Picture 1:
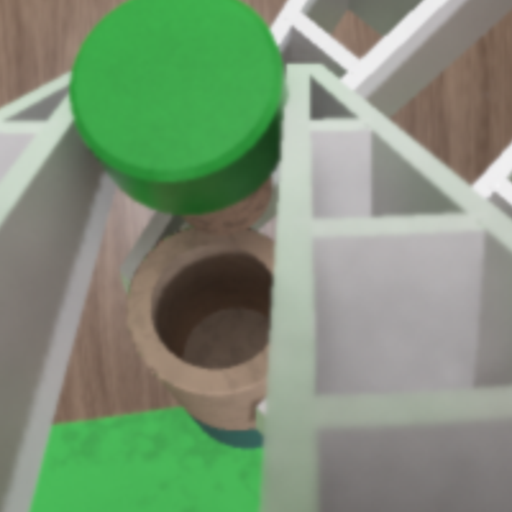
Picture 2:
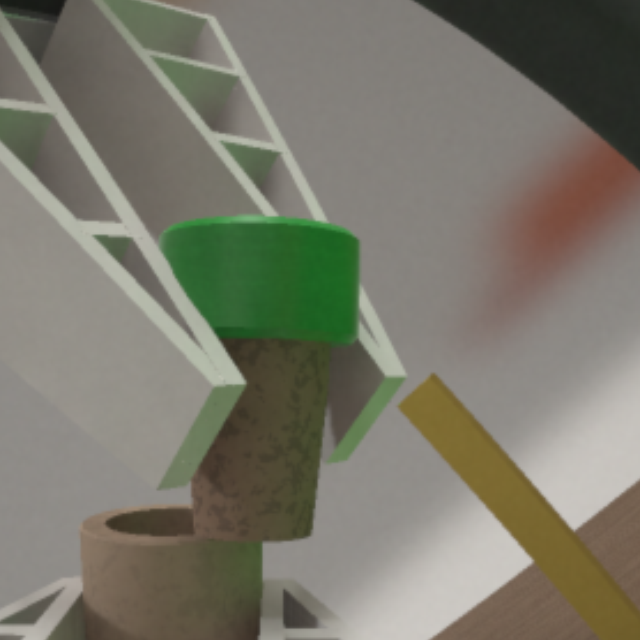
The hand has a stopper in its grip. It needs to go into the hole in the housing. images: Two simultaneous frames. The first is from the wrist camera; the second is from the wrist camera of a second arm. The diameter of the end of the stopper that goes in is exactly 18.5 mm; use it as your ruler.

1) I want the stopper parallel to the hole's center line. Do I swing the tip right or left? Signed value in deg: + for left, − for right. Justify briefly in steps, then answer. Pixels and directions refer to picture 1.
Tip at (222, 187)
30 mm back along its center line: (185, 105)
If it were straight, that would be at (201, 98)
The difference has a component of 16.8 px left
At about 7.99 px/mm, that's 16.8 / 7.99 = 2.1 mm
Its back end leans asin(2.1 / 30) = 4° that way, so its tip points right
Final answer: 4
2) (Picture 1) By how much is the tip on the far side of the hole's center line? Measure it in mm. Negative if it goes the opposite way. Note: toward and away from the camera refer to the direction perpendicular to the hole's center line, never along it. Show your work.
Picture 1: tip at (222, 187), hole at (215, 306)
Picture 2: tip at (253, 532), hole at (170, 521)
Let g be the gap along the axis, d the offset away from picture 1's camera, and s the offset to the right in picture 1
s ≈ 6.1 mm
In picture 1 it looks 16.5 mm out along the axis: 0.28 g + 0.96 d - 0.07 s = 16.5
In picture 2 it looks -1.7 mm out along the axis: 0.98 g - 0.12 d - 0.17 s = -1.7
Solving: g = 1.4 mm, d = 17.2 mm
Final answer: 17.2
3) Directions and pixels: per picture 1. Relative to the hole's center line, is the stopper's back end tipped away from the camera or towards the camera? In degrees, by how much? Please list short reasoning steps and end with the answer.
If it were straight, the stopper would be seen about 22° from end-on
It's seen about 22° from end-on
Its back end leans 22 - 22 = 0°
Final answer: 0 degrees
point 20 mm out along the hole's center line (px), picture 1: (200, 265)
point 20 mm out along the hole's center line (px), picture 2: (168, 383)
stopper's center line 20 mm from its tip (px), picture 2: (256, 377)
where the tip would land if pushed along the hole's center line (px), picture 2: (253, 543)
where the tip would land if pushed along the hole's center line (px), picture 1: (223, 191)
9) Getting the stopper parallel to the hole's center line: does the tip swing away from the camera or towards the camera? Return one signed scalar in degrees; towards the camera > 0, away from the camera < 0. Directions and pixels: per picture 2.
-4
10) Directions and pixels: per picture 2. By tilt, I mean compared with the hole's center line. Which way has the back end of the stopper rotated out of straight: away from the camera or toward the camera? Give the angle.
Away from the camera, 4°
